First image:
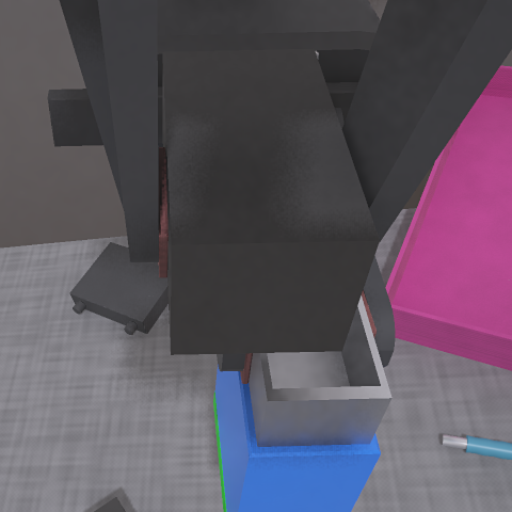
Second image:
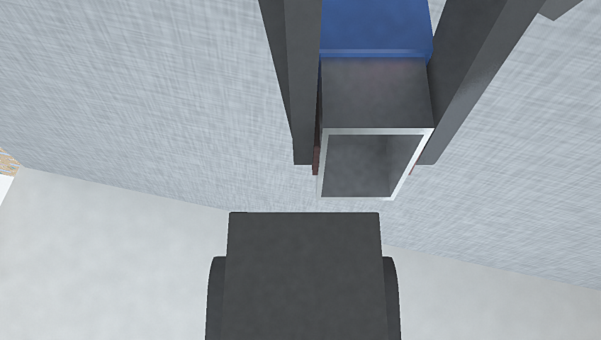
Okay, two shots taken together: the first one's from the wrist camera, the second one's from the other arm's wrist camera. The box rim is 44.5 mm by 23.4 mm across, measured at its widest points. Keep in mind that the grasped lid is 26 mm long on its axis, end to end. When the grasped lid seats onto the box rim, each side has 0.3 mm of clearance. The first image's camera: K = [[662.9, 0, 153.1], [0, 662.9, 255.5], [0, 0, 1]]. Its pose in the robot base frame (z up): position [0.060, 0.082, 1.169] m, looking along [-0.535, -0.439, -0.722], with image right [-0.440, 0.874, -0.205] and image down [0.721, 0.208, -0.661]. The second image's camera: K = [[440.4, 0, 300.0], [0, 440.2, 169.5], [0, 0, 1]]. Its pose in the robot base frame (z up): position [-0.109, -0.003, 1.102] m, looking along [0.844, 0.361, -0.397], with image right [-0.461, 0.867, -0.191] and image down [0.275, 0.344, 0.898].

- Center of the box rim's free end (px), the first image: (308, 306)
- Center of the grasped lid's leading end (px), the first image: (240, 245)
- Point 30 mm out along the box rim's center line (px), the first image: (335, 200)
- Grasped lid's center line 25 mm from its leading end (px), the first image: (253, 138)
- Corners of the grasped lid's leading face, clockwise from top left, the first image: (163, 163), (294, 160), (341, 352), (170, 356)
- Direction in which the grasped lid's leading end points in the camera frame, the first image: [0.01, 0.68, 0.74]
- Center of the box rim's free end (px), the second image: (364, 170)
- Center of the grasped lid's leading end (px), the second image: (302, 244)
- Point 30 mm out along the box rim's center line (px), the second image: (372, 291)
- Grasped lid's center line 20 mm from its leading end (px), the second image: (302, 333)
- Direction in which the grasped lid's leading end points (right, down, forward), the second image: [0.00, -0.92, 0.40]
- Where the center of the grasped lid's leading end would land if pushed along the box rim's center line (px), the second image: (302, 170)
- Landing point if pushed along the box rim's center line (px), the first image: (233, 307)
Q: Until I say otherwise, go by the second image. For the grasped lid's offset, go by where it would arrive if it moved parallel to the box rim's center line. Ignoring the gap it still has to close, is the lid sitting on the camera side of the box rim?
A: Yes
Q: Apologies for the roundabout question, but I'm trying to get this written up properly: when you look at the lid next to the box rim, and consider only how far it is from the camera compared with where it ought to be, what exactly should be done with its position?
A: Move it farther from the camera
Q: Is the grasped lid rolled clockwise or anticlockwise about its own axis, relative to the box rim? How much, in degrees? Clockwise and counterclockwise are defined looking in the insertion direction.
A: 0°
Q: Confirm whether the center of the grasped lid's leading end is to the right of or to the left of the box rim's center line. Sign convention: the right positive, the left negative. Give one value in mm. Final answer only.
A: -15.8
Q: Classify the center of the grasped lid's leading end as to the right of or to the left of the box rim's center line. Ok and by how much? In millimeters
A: Left, 15.8 mm
